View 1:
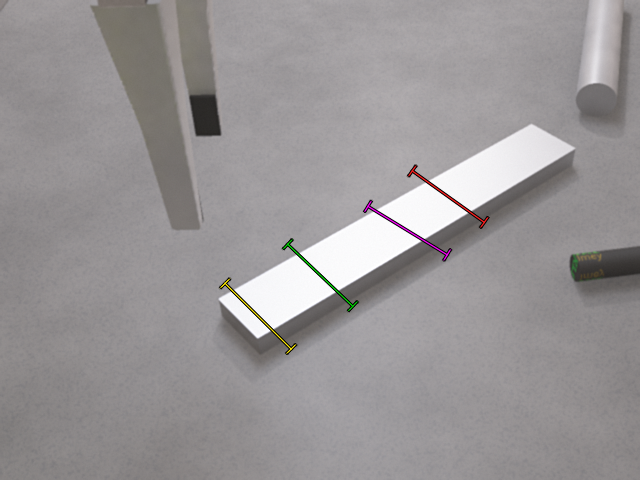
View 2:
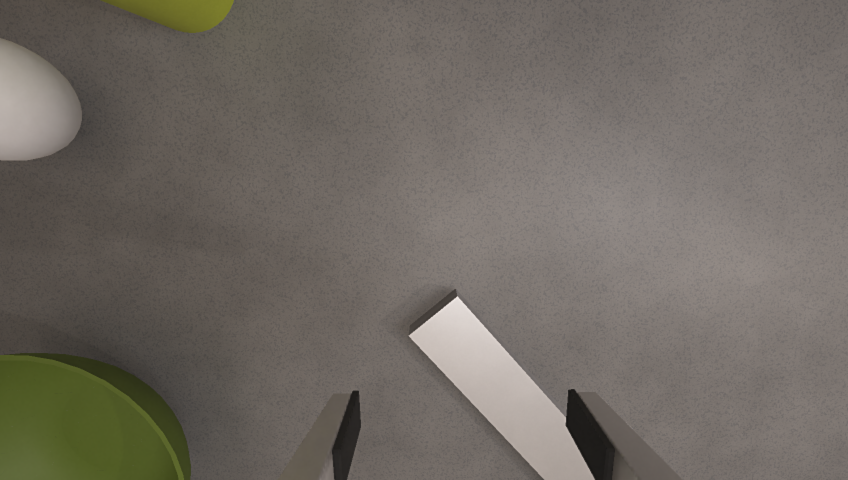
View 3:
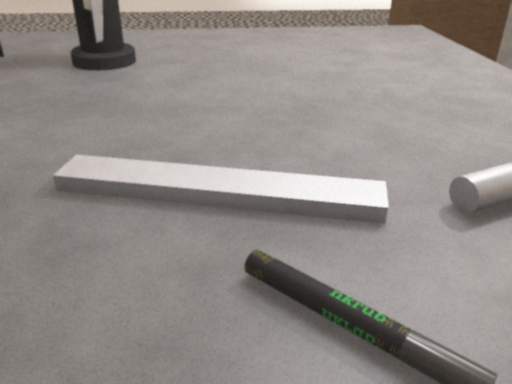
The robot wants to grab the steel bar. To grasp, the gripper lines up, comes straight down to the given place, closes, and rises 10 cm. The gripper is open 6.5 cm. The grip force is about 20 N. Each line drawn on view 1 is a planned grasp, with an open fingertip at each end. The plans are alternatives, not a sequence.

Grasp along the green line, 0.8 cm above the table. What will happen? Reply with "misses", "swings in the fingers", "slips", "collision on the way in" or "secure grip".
swings in the fingers

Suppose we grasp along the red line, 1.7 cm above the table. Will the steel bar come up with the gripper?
No

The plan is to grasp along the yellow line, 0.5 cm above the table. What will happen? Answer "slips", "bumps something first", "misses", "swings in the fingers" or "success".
swings in the fingers
